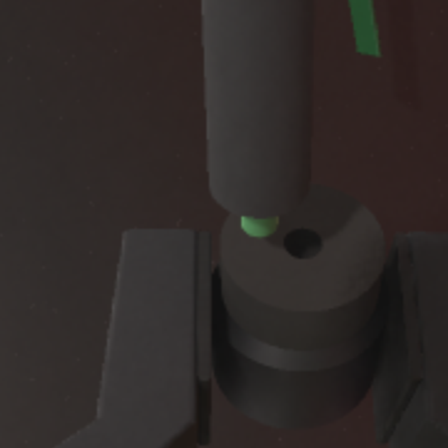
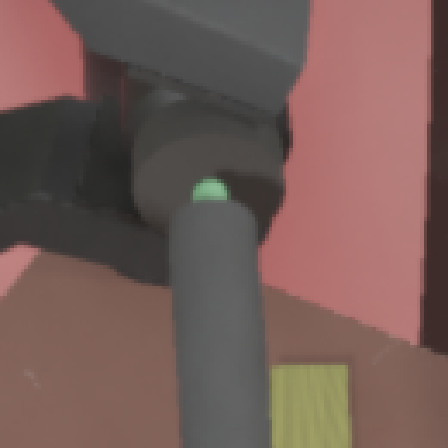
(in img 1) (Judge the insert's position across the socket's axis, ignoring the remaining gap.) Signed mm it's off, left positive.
4.6 mm

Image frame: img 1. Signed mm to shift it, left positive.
-4.6 mm

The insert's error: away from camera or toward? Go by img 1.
Toward the camera.

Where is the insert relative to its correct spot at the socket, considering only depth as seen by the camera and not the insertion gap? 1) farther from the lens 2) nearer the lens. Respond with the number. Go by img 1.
2
